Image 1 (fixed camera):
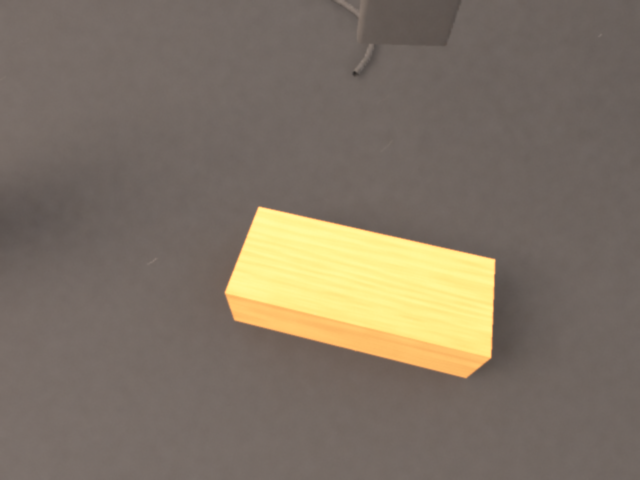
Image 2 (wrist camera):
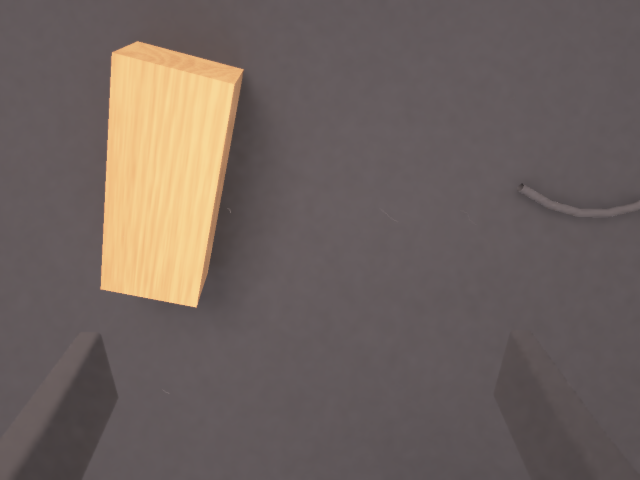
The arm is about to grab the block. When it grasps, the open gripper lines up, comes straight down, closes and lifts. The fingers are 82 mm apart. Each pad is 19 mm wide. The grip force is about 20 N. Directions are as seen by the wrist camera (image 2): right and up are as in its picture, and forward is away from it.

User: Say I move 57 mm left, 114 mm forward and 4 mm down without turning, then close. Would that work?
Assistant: No.

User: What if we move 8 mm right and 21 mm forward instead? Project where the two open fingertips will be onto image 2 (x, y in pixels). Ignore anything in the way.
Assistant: [180, 345] and [501, 343]

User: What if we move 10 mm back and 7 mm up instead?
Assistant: [86, 346] and [521, 344]
